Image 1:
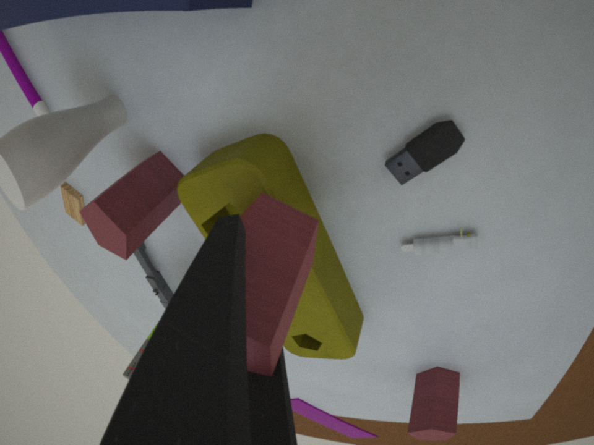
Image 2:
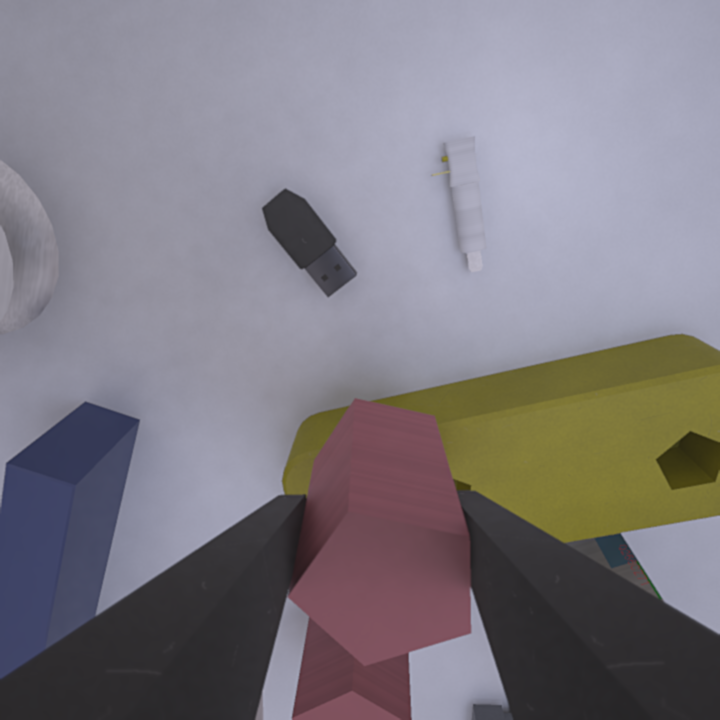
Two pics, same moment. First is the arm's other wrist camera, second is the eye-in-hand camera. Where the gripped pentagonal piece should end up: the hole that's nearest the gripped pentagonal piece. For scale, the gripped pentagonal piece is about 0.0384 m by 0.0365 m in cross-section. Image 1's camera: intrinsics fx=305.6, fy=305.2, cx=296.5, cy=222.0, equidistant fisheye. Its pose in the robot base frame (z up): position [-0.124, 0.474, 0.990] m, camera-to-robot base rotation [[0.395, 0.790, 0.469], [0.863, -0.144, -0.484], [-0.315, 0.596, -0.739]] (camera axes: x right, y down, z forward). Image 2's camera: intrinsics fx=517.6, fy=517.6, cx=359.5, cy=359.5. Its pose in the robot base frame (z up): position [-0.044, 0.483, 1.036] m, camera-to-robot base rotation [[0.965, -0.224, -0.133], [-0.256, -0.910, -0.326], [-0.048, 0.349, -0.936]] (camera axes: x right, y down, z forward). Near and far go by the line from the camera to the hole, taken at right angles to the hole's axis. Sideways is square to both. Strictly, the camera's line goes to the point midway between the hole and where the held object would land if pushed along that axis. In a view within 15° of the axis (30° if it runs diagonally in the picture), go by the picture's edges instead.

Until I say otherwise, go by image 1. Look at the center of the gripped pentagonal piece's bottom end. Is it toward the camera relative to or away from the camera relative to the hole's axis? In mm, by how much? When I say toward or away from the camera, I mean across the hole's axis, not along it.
toward, 22.5 mm
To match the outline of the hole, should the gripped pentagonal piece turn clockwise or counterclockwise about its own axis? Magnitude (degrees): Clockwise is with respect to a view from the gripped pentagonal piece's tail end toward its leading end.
clockwise, 8°
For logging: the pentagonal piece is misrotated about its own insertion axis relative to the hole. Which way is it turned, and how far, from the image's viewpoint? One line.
counterclockwise 8 degrees
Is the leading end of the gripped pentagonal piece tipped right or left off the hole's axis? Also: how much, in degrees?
left, 3°
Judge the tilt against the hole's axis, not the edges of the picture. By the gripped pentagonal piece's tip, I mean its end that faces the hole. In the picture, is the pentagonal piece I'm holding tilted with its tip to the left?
Yes
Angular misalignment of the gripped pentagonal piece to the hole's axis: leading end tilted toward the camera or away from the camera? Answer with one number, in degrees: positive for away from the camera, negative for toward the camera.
-1
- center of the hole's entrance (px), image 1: (239, 240)
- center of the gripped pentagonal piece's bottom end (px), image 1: (277, 232)
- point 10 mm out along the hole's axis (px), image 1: (229, 254)
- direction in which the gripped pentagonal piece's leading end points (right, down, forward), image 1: [0.28, -0.62, 0.73]
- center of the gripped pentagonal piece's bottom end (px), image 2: (381, 455)
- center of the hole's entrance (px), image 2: (411, 514)
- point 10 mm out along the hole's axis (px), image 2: (413, 535)
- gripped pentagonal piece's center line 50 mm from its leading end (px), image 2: (387, 575)
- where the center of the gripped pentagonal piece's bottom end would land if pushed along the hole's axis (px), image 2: (381, 449)
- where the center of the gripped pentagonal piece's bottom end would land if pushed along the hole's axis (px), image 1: (280, 227)
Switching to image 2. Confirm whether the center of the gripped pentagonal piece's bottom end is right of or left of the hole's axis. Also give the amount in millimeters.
left, 8.8 mm
